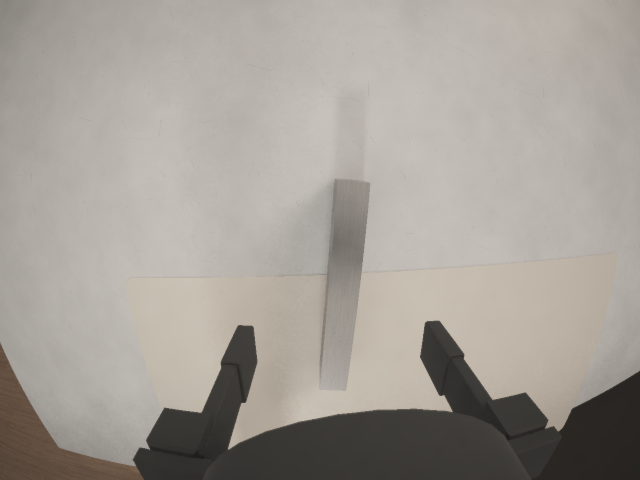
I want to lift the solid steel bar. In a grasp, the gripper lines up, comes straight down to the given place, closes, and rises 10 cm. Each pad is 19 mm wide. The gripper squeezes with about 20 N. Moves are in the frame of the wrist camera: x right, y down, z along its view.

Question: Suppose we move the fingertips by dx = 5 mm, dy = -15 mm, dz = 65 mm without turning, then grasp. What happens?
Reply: It's held firmly, and lifts cleanly.

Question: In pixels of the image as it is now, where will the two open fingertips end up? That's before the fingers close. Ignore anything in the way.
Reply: (281, 292) and (400, 290)

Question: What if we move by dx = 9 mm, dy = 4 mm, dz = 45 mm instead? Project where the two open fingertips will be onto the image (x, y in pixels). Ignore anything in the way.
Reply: (285, 327) and (414, 324)

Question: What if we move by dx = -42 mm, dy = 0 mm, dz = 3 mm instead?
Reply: (178, 337) and (336, 341)

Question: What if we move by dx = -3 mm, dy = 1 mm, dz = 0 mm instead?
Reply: (249, 346) and (415, 342)

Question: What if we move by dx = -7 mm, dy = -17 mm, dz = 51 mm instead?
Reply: (259, 292) and (388, 290)
